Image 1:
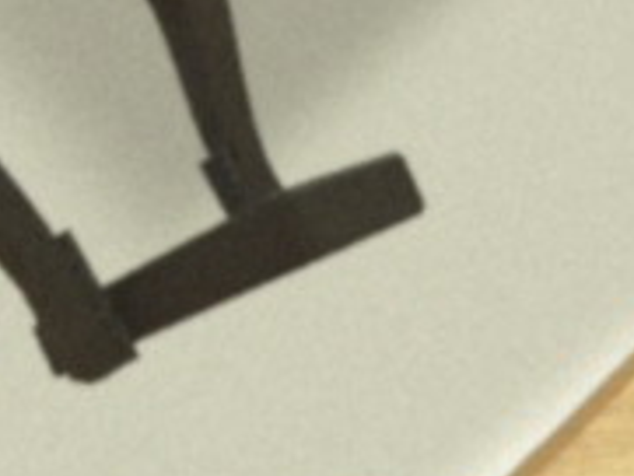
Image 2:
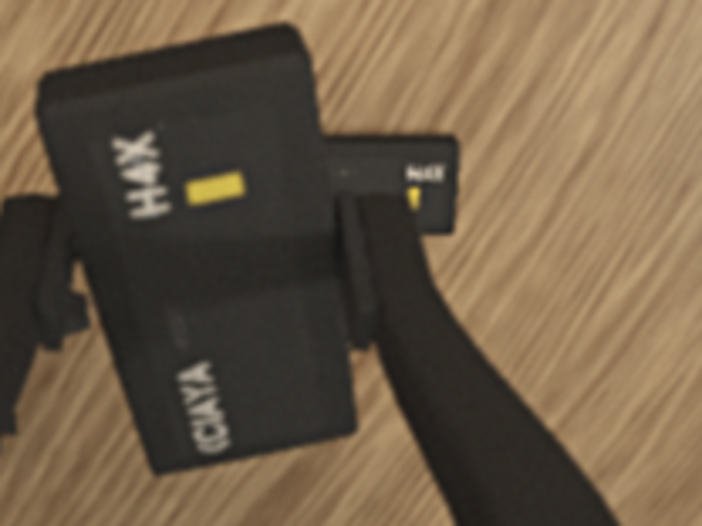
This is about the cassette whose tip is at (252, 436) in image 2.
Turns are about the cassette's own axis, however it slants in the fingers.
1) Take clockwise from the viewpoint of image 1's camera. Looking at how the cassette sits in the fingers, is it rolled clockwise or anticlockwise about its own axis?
Clockwise

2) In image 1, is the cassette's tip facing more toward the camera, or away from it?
Toward

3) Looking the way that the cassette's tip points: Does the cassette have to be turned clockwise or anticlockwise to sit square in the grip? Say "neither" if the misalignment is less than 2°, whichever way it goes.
Clockwise

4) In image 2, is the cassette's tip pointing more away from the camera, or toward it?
Away
